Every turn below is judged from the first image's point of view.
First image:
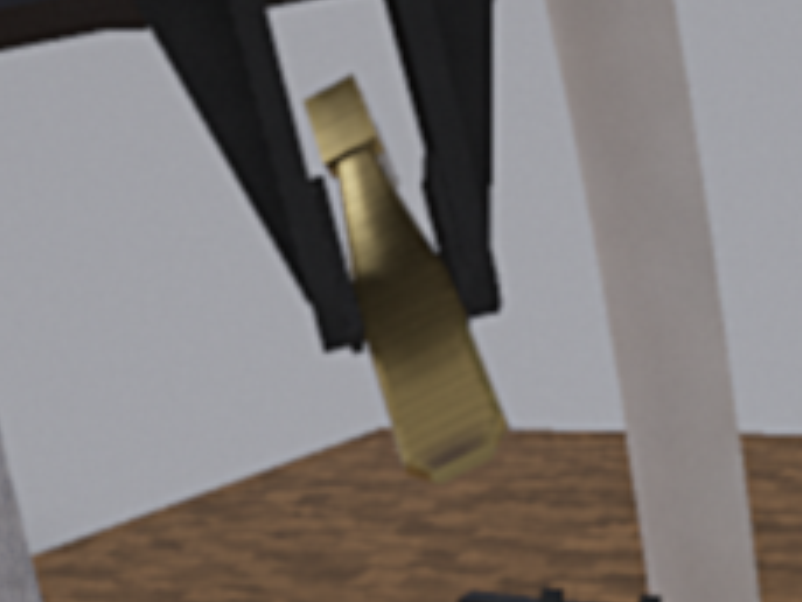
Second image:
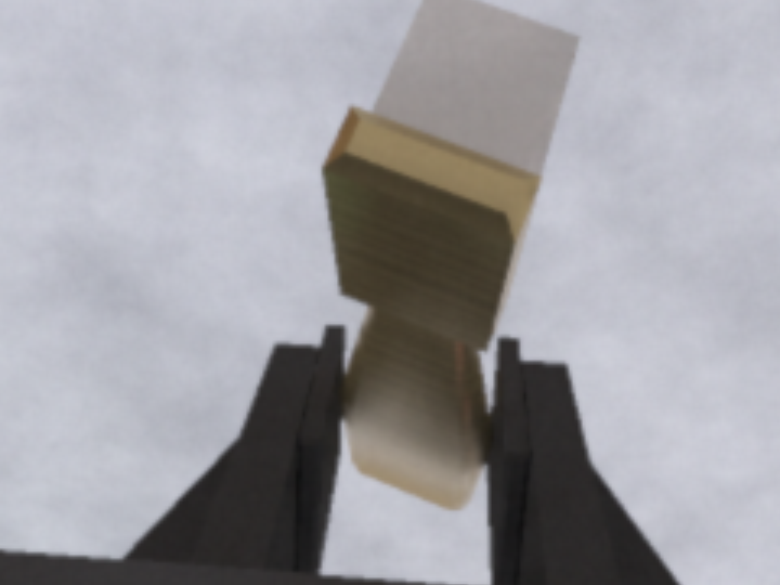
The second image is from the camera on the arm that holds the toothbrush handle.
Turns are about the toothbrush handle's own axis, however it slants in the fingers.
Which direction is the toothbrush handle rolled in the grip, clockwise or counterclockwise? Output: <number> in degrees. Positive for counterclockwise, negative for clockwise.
18
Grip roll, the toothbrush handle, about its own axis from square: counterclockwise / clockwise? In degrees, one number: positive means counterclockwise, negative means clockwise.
18
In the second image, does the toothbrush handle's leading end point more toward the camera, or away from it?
away
